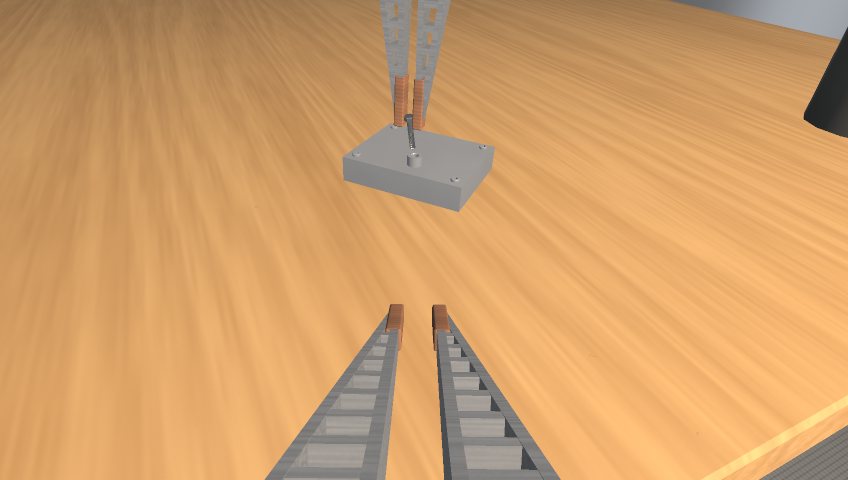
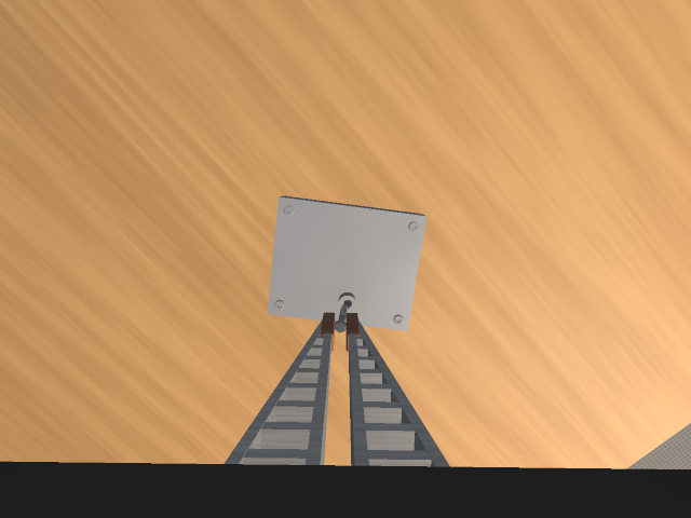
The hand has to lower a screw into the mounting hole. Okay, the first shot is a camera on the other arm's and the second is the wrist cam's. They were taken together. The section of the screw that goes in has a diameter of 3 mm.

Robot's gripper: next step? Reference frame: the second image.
Tilt the screw's tail end 6 degrees right and 9 degrees closer to the camera, pivoting on its tip. Shift the screw 1.3 mm right. Then push it straight in.
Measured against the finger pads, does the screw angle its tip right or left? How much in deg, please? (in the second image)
6 degrees right
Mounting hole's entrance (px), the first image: [414, 154]
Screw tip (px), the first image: [412, 147]
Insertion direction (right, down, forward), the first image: [-0.06, 0.82, 0.57]
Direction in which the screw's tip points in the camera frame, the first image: [0.09, 0.74, 0.67]
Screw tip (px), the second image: [344, 307]
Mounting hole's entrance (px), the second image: [347, 303]
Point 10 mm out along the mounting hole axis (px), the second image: [347, 310]
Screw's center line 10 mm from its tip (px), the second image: [342, 317]
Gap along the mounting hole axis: 4.0 mm
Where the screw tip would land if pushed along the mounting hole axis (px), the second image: [344, 304]
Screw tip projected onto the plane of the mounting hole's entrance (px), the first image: [412, 154]
